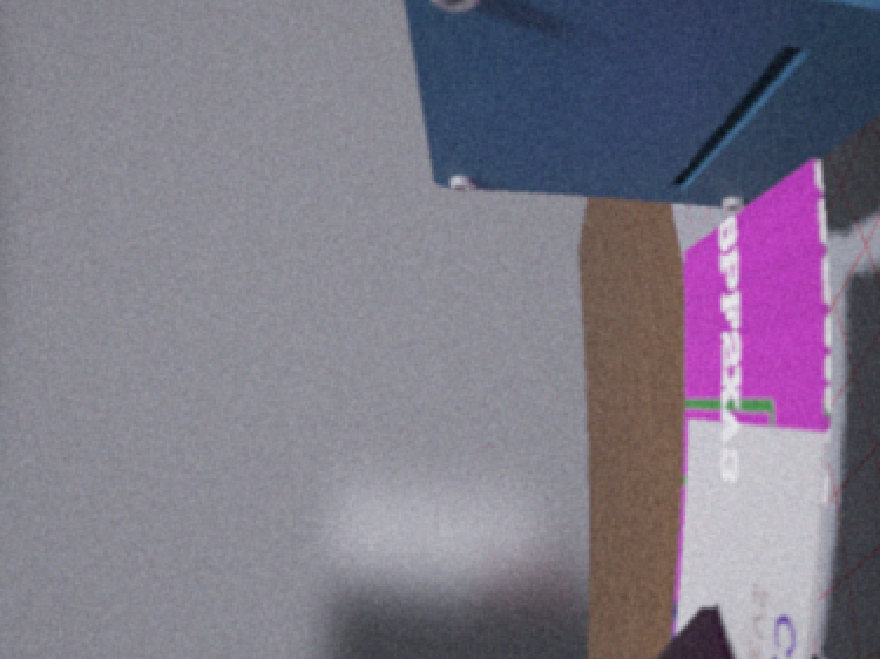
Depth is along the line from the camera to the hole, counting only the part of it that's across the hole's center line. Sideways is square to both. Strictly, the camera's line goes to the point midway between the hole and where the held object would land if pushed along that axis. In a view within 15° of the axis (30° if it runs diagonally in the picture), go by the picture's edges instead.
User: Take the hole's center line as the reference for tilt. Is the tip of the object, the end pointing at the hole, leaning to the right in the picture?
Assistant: No
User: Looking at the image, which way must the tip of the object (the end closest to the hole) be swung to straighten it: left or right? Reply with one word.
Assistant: right
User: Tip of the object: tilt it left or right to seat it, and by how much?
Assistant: Right by 2°
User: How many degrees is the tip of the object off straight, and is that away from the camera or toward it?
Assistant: 2°, toward the camera
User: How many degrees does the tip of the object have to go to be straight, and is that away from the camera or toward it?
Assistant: 2°, away from the camera
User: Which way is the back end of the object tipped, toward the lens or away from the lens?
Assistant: Away from the lens
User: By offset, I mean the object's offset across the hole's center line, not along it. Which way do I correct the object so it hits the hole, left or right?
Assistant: left
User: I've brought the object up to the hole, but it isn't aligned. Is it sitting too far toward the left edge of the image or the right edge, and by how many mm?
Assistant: The right edge, 1.3 mm
